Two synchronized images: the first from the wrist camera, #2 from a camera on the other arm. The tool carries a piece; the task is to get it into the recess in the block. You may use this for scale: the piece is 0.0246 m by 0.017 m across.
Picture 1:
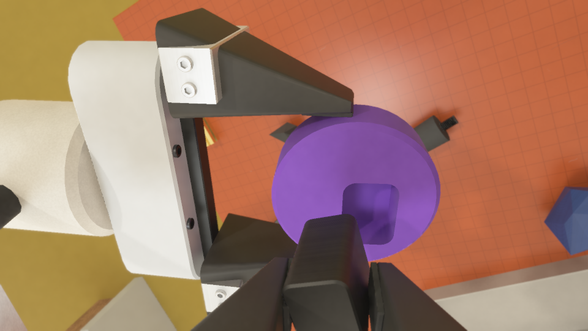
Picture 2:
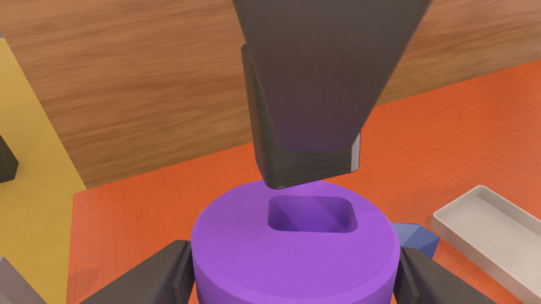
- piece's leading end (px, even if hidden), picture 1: (337, 248)
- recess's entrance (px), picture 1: (368, 215)
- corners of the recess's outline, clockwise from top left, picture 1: (343, 182), (400, 184), (392, 245), (340, 243)
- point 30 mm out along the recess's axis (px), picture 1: (378, 273)
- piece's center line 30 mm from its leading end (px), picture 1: (325, 319)
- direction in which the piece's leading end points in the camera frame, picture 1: [0.21, -0.39, 0.90]
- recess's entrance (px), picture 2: (311, 212)
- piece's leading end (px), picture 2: (305, 164)
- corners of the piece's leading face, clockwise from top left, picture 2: (256, 159), (334, 142), (360, 170), (270, 191)
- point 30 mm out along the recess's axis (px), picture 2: (316, 124)
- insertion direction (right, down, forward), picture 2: [0.00, 0.91, 0.40]
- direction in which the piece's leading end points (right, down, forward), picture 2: [0.09, 0.86, 0.51]
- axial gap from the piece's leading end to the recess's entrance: 23 mm
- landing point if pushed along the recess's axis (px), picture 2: (302, 236)
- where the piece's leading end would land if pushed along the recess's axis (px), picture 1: (336, 206)
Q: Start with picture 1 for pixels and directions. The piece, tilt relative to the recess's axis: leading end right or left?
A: right
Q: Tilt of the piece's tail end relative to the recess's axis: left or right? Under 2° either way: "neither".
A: left
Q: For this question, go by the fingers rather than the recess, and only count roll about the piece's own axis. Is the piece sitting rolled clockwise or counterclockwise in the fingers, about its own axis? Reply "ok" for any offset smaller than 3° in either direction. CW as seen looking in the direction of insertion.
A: counterclockwise
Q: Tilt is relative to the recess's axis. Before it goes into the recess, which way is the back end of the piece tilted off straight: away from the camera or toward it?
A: The back end is tilted 6.1° toward the camera.
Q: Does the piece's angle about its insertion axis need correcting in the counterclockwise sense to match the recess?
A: No.
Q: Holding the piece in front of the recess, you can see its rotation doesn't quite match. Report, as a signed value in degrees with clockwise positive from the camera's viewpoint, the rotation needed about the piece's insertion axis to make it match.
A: +17.1 degrees
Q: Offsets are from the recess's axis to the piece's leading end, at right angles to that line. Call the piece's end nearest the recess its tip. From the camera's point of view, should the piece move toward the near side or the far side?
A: Toward the far side.
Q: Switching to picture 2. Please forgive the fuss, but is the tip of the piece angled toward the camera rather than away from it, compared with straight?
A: No
